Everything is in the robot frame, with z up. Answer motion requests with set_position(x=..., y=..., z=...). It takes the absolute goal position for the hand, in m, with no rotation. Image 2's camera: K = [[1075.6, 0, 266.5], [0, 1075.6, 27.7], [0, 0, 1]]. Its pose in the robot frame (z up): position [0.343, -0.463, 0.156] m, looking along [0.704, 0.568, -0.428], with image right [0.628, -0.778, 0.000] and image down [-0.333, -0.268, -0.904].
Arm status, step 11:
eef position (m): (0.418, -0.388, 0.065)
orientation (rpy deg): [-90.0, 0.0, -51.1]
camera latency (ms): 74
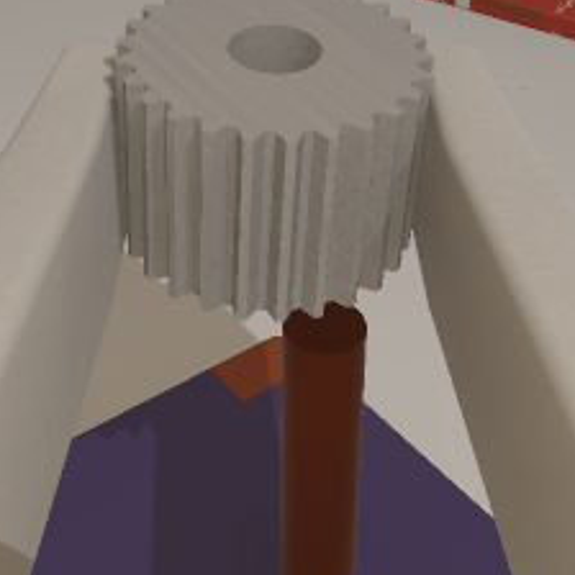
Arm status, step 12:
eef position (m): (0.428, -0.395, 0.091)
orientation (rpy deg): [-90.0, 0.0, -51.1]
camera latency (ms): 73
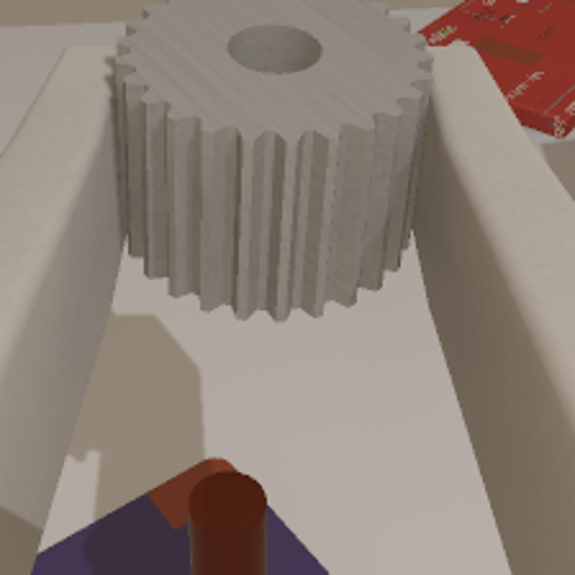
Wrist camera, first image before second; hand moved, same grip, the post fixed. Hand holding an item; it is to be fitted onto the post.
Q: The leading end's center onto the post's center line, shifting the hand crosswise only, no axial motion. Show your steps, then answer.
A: Now at (0.428, -0.395, 0.091)
Move by (-0.009, -0.001, 0.000)
x: 0.428 - 0.009 = 0.419
y: -0.395 - 0.001 = -0.396
z: 0.091 + 0.000 = 0.091
Answer: set_position(x=0.419, y=-0.396, z=0.091)
